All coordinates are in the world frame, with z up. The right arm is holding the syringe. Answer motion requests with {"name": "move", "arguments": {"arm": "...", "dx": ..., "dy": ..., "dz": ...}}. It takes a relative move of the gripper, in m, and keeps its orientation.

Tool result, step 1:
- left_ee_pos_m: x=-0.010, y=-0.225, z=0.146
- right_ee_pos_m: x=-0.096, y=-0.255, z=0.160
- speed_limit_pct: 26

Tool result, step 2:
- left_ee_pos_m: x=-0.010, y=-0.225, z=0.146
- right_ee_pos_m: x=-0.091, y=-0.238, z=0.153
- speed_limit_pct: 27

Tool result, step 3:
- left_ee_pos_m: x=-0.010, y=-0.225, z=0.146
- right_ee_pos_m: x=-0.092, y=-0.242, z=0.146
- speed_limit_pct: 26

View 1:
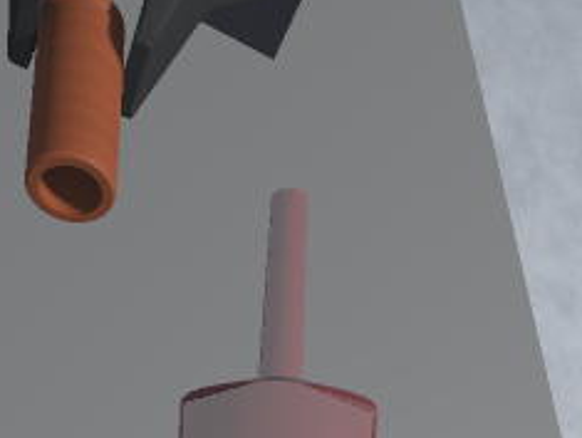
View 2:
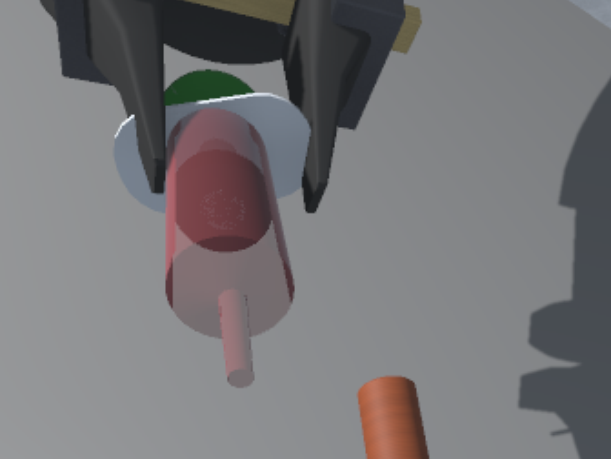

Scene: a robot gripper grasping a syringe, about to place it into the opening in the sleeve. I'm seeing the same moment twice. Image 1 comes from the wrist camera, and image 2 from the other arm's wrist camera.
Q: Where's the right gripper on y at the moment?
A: -0.242 m
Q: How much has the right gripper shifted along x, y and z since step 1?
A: x=0.004, y=0.013, z=-0.014
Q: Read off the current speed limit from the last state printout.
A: 26%
